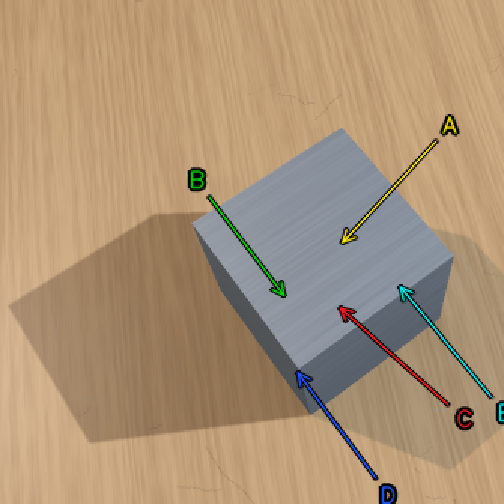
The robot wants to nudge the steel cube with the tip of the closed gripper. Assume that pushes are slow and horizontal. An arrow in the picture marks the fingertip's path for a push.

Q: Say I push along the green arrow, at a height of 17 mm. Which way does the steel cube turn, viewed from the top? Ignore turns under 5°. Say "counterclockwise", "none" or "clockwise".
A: counterclockwise
